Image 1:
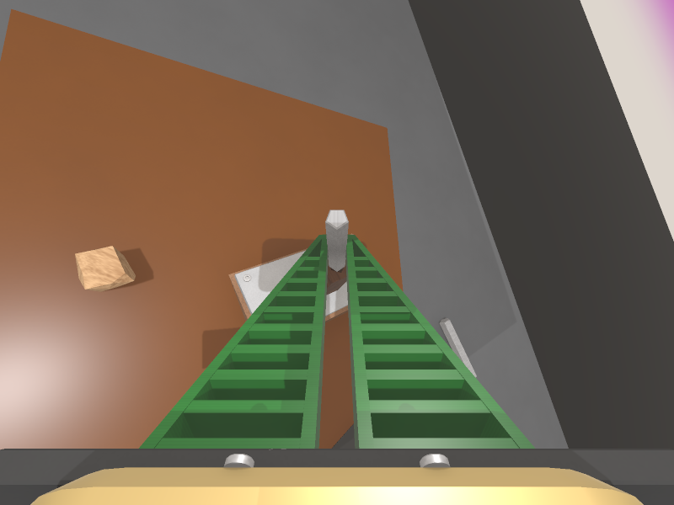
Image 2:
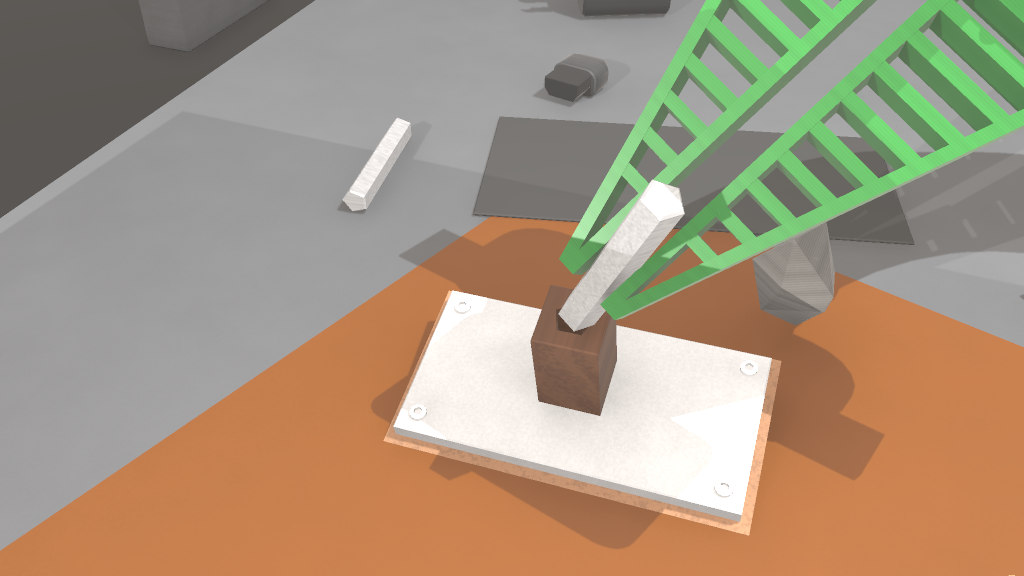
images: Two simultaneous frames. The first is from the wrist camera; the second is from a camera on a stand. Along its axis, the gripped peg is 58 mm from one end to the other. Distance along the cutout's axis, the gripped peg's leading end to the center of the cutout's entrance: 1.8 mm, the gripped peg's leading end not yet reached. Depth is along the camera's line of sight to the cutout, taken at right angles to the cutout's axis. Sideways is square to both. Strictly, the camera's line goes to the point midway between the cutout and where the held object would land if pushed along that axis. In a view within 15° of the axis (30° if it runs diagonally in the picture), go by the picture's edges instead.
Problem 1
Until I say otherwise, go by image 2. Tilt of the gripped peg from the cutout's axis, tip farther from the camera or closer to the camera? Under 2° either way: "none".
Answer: farther
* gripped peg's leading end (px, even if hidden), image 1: (337, 264)
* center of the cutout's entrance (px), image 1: (336, 264)
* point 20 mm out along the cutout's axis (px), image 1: (349, 249)
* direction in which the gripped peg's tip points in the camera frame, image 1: [0.00, 0.36, 0.93]
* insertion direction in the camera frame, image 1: [-0.35, 0.45, 0.82]
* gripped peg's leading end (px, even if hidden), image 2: (576, 314)
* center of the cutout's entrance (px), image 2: (573, 318)
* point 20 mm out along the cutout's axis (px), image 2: (570, 270)
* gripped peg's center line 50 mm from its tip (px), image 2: (650, 217)
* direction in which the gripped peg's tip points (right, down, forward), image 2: [-0.25, 0.43, 0.87]
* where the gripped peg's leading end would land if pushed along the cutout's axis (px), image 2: (576, 318)
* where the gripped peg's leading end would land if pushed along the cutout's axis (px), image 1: (335, 265)
